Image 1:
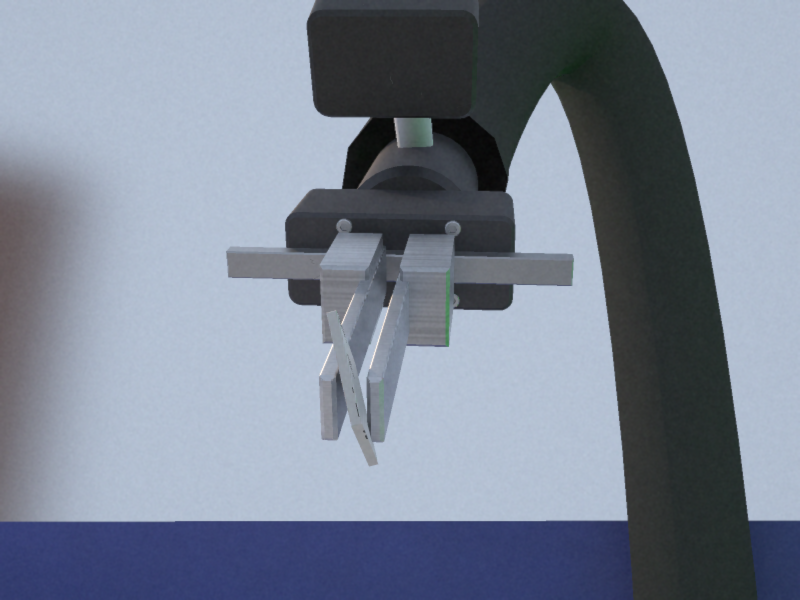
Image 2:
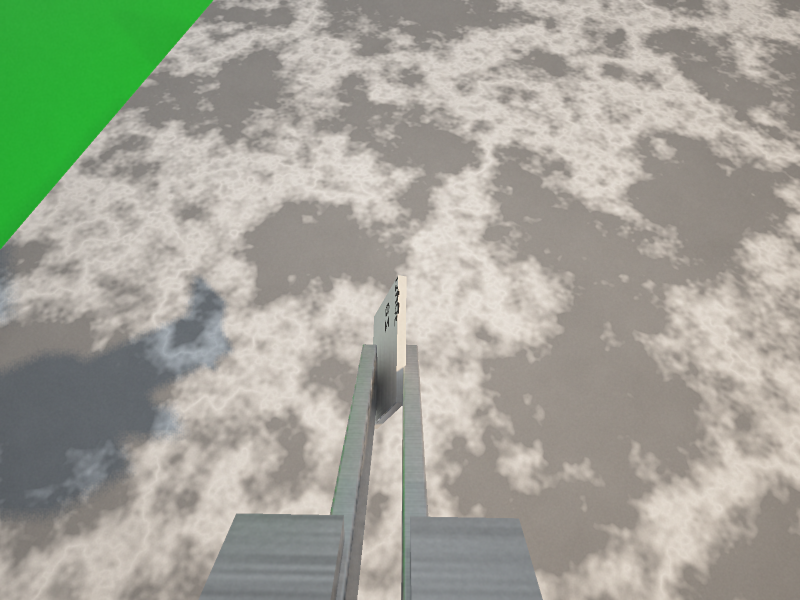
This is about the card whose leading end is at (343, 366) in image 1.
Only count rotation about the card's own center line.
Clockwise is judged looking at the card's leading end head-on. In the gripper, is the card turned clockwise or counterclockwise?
Counterclockwise
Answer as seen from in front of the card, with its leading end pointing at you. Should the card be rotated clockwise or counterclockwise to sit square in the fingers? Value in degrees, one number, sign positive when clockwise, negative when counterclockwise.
+17
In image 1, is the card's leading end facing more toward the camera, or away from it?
Toward
